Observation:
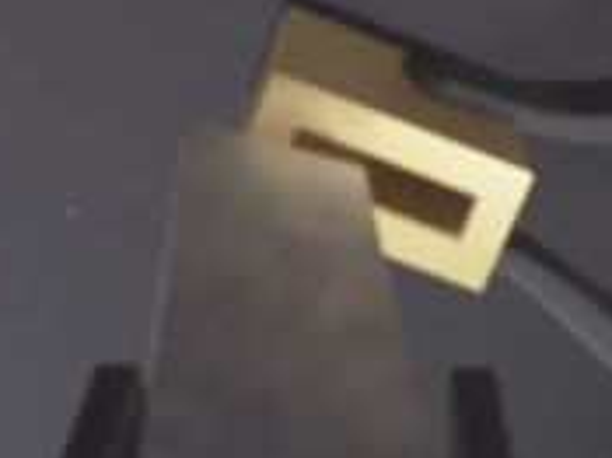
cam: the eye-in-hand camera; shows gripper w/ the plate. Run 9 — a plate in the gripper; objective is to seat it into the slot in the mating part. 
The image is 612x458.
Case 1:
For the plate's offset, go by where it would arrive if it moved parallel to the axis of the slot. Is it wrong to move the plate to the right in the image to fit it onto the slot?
No

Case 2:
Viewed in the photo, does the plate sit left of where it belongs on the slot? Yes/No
Yes

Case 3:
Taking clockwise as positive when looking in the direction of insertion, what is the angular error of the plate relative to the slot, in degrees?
-5°

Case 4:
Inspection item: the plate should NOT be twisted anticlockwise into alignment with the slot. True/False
True

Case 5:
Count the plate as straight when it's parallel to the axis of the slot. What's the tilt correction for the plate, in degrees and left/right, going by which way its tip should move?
4° right

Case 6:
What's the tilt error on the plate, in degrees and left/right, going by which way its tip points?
4° left

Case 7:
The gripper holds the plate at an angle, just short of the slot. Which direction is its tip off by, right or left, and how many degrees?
Left, 4 degrees

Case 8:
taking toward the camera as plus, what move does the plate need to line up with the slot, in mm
-4 mm
